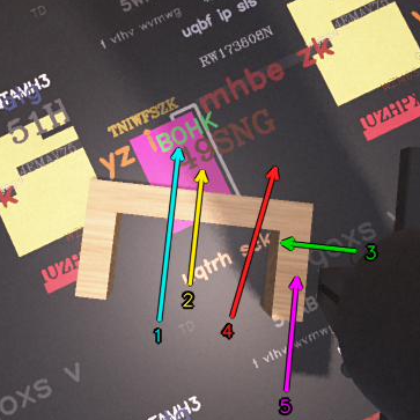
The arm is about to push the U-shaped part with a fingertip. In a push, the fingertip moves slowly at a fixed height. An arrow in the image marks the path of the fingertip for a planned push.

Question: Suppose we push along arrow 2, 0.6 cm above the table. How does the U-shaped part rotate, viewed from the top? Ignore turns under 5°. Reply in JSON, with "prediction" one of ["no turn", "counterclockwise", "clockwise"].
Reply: {"prediction": "no turn"}
